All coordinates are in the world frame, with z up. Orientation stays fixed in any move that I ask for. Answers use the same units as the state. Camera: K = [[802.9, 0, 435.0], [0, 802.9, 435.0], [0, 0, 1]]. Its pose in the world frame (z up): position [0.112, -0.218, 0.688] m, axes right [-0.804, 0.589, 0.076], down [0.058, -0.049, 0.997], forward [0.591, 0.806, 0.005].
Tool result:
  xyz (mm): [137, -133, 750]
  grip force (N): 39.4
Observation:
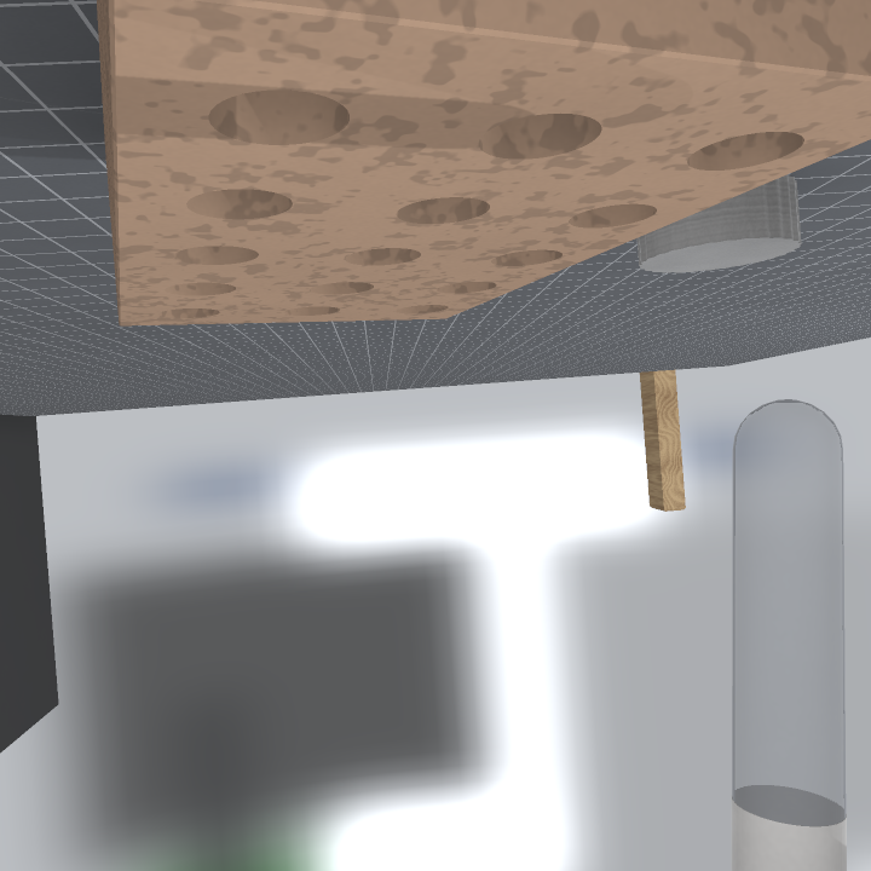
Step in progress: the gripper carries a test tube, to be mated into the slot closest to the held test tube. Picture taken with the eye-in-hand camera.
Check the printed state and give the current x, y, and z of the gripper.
[137, -133, 750]

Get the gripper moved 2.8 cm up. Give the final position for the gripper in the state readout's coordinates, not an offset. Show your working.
Now at [137, -133, 750]
Move by [0, 0, 28]
x: 137 + 0 = 137
y: -133 + 0 = -133
z: 750 + 28 = 778
Final answer: [137, -133, 778]

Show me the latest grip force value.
39.4 N
